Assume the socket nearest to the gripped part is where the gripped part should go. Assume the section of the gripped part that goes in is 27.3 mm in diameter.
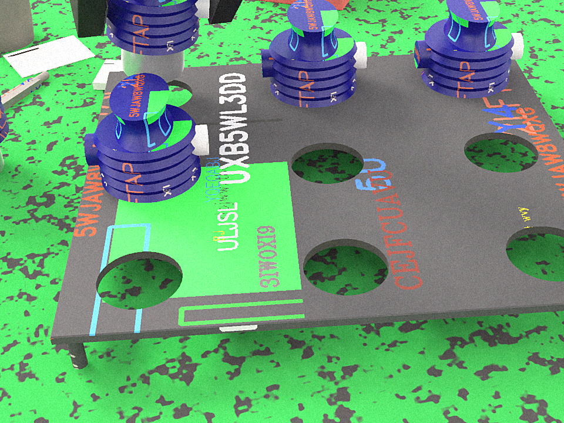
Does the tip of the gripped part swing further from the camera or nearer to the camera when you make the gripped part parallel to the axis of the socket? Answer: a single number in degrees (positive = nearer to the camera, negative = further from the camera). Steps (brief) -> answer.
Tip at (152, 67)
30 mm back along its center line: (152, 6)
If it were straight, that would be at (143, 3)
The difference has a component of 2.9 px nearer to the camera
At about 0.97 px/mm, that's 2.9 / 0.97 = 3.0 mm
Its back end leans asin(3.0 / 30) = 6° that way, so its tip points further from the camera
=> 6

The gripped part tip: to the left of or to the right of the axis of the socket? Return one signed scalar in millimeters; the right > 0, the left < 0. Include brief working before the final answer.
Tip at (152, 67), socket at (160, 94)
Gap along the axis ≈ 14.2 mm
Pushed straight in, it lands at (156, 96)
Its miss has a component of 3.7 px to the left
Scale that way ≈ 2.23 px/mm
Offset = 3.7 / 2.23 = 1.7 mm
=> -1.7

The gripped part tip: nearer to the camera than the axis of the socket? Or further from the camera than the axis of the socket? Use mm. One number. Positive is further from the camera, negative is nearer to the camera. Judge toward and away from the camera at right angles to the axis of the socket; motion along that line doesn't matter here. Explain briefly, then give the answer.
Tip at (152, 67), socket at (160, 94)
Gap along the axis ≈ 14.2 mm
Pushed straight in, it lands at (156, 96)
Its miss has a component of 0.9 px nearer to the camera
Scale that way ≈ 1.08 px/mm
Offset = 0.9 / 1.08 = 0.8 mm
=> -0.8

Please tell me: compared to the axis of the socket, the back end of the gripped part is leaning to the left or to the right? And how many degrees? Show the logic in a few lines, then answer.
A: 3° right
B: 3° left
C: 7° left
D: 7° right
Tip at (152, 67)
30 mm back along its center line: (152, 6)
If it were straight, that would be at (143, 3)
The difference has a component of 8.5 px to the right
At about 2.4 px/mm, that's 8.5 / 2.4 = 3.5 mm
Its back end leans asin(3.5 / 30) = 7° that way, so its tip points to the left
=> D
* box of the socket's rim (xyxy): [128, 79, 192, 111]
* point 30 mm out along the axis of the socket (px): (152, 33)
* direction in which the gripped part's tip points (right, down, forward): [-0.10, 0.74, 0.66]
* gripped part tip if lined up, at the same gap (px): (156, 66)
